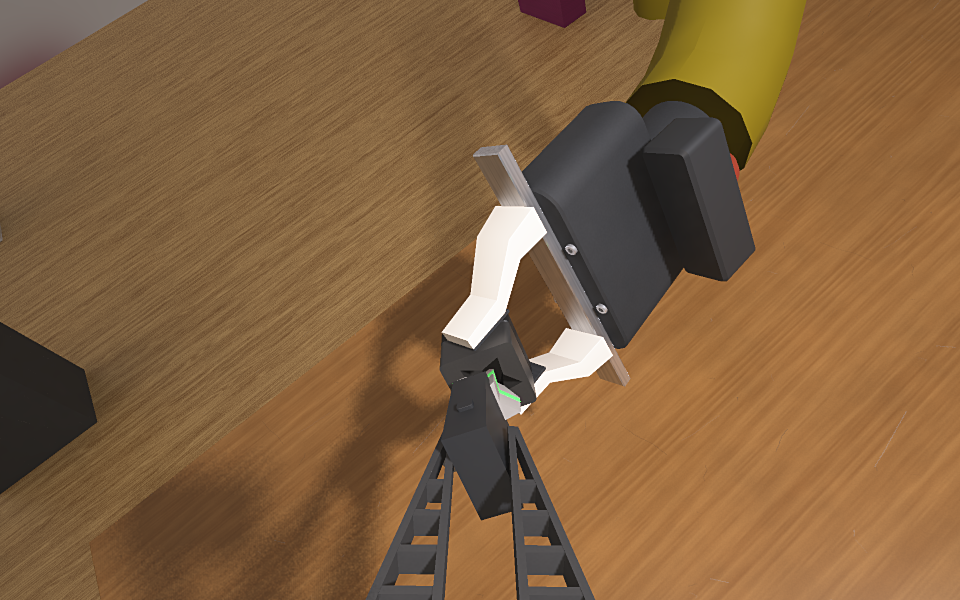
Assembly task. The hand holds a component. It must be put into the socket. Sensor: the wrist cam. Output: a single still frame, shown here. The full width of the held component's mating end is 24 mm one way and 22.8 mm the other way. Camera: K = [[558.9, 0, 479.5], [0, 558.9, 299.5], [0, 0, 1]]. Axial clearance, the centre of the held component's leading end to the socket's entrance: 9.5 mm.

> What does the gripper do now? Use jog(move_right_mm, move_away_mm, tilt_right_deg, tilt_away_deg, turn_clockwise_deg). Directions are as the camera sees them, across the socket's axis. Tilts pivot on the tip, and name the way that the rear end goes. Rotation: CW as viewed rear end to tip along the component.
jog(2.1, 6.5, 1, 6, -1)
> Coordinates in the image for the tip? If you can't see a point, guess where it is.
[483, 386]
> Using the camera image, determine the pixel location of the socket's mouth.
[489, 384]
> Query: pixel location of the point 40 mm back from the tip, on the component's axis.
[483, 458]
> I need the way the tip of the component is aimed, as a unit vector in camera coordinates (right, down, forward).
[0.01, -0.39, 0.92]
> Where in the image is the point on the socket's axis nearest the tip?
[490, 400]
